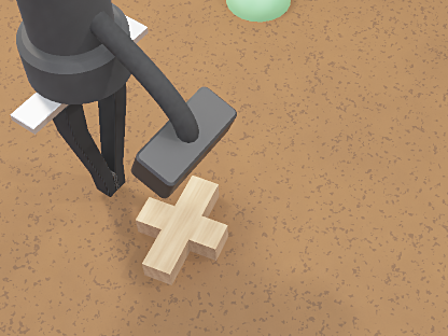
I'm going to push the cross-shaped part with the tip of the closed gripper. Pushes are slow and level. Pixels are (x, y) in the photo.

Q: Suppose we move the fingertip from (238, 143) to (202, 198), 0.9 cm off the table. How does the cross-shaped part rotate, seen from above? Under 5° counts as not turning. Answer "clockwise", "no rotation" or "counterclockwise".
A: no rotation

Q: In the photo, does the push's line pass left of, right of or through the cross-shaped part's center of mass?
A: Through it

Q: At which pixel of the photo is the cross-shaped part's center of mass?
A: (182, 228)

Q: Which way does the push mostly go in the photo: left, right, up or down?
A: down
